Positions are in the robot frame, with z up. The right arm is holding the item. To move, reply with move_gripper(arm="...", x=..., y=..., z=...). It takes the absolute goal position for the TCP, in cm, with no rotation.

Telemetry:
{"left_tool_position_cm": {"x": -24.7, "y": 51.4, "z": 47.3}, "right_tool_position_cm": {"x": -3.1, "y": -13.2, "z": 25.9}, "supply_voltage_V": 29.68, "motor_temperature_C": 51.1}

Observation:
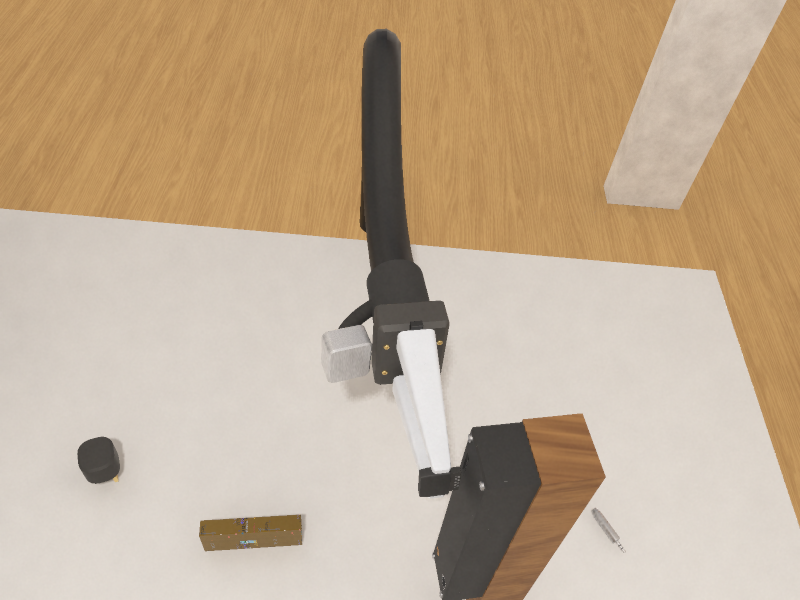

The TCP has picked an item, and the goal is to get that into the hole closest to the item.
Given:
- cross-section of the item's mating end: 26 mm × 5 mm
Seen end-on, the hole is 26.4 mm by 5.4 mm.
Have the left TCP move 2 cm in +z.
move_gripper(arm="left", x=-24.7, y=51.4, z=49.3)
